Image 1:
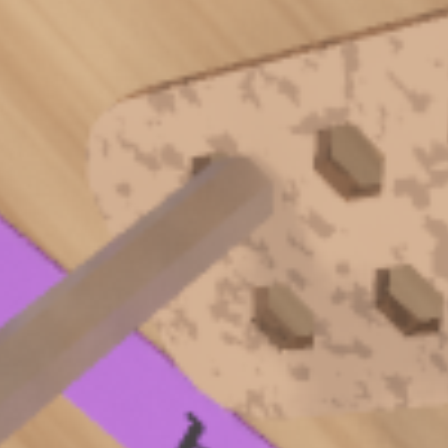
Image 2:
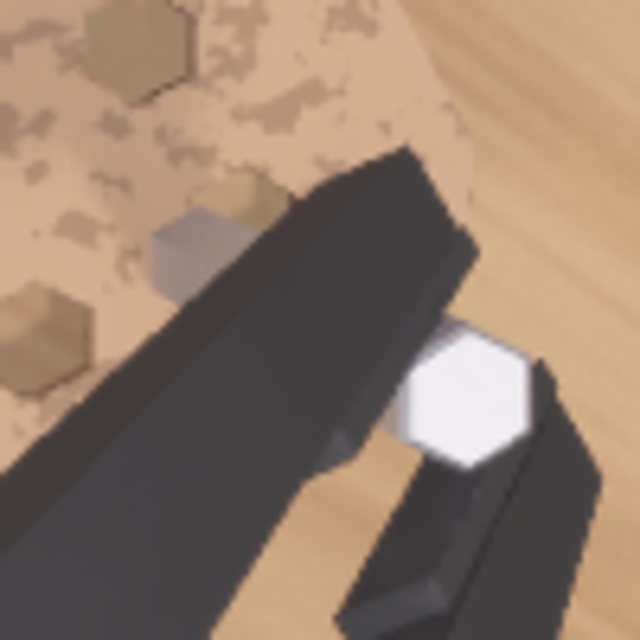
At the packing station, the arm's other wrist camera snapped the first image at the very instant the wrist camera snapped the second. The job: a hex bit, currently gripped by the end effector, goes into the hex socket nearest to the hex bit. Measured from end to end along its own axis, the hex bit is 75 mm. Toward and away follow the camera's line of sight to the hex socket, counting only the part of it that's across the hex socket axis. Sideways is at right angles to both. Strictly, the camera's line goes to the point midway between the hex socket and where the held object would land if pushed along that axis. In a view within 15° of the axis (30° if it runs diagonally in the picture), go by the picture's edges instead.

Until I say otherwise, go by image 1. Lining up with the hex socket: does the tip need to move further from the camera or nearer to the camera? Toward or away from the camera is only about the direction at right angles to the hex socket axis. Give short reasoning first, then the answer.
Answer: Image 1: tip at (245, 186), hex socket at (222, 189)
Image 2: tip at (197, 258), hex socket at (244, 225)
Let g be the gap along the axis, d the offset away from image 1's camera, and s the offset downward in image 1
s ≈ 1.4 mm
In image 1 it looks -2.3 mm out along the axis: 0.71 g + 0.7 d = -2.3
In image 2 it looks 4.0 mm across the axis (down is positive): -0.96 d - 0.27 s = 4.0
Solving: g = 1.3 mm, d = -4.6 mm
Answer: further
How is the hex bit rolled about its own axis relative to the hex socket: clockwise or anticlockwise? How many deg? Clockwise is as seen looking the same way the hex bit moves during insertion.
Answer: 2° anticlockwise
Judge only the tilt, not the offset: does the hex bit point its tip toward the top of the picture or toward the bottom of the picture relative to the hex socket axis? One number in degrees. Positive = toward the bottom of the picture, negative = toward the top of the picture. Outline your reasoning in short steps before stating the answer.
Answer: Tip at (245, 186)
30 mm back along its center line: (83, 317)
If it were straight, that would be at (83, 317)
The difference has a component of 0.0 px toward the bottom of the picture
At about 9.93 px/mm, that's 0.0 / 9.93 = 0.0 mm
Its tail end leans asin(0.0 / 30) = 0° that way
Answer: 0
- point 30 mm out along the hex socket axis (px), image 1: (60, 318)
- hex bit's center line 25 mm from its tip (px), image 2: (268, 295)
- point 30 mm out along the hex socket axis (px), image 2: (336, 265)
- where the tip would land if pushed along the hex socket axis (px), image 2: (194, 257)
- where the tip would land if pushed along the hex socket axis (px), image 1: (252, 181)
